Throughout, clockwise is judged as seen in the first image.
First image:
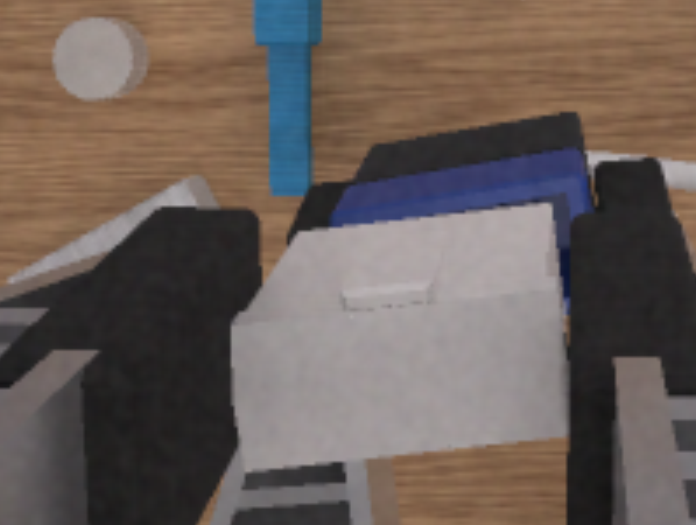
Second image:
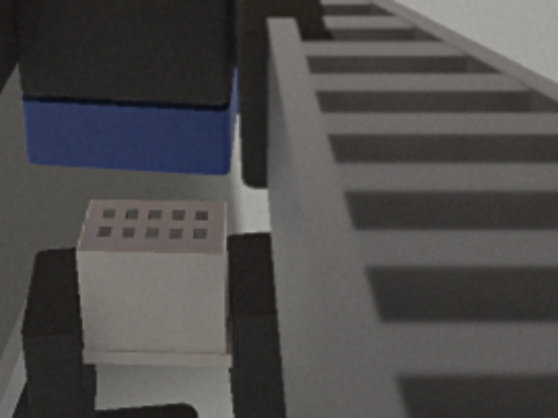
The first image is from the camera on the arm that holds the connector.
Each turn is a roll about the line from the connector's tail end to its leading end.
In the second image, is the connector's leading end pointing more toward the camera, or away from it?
toward

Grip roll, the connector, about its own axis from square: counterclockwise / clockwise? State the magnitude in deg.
counterclockwise, 8°
